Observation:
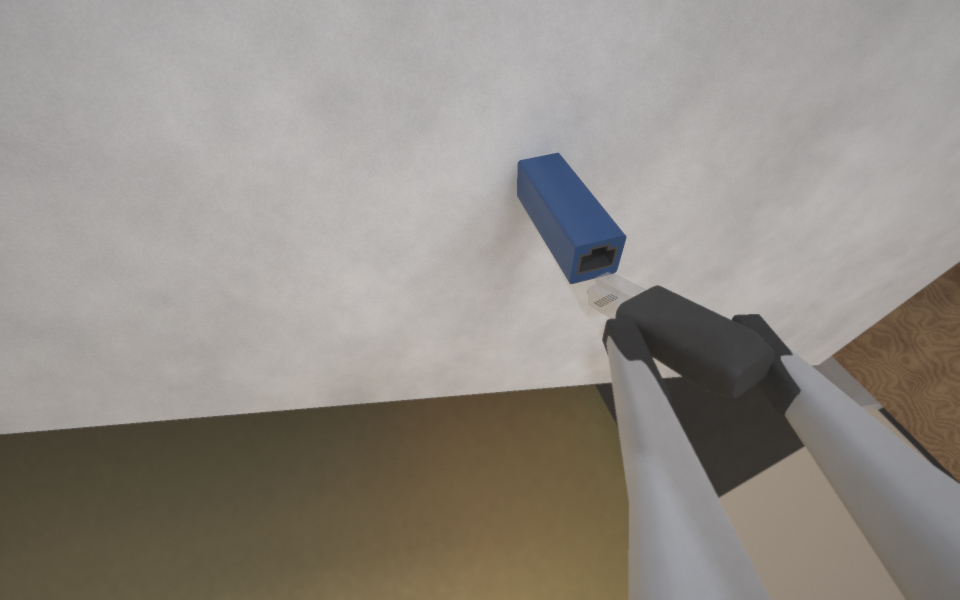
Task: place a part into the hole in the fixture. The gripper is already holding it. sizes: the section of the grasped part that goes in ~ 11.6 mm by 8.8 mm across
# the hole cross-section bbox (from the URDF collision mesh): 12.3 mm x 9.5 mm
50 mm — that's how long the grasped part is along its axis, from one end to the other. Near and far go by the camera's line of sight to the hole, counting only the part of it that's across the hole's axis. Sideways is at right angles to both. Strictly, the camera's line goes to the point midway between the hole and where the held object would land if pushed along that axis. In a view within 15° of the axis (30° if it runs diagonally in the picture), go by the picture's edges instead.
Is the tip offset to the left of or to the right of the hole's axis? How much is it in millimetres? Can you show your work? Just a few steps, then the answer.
Tip at (601, 289), hole at (597, 260)
Gap along the axis ≈ 11.4 mm
Pushed straight in, it lands at (585, 265)
Its miss has a component of 12.3 px to the left
Scale that way ≈ 3.05 px/mm
Offset = 12.3 / 3.05 = 4.0 mm
So: 4.0 mm left

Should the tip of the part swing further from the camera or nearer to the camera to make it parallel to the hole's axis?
nearer
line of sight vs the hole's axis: 53°
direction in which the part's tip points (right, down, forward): [-0.50, -0.42, 0.76]
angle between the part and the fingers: 29°
